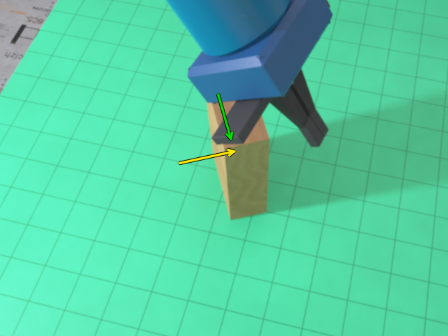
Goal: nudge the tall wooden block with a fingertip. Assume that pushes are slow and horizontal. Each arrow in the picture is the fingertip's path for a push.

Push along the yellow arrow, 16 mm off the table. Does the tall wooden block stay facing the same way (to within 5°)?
No.

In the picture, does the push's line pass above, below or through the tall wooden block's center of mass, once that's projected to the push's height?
Above it

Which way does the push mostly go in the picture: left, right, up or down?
right

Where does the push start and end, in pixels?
From [179, 163] to [234, 151]
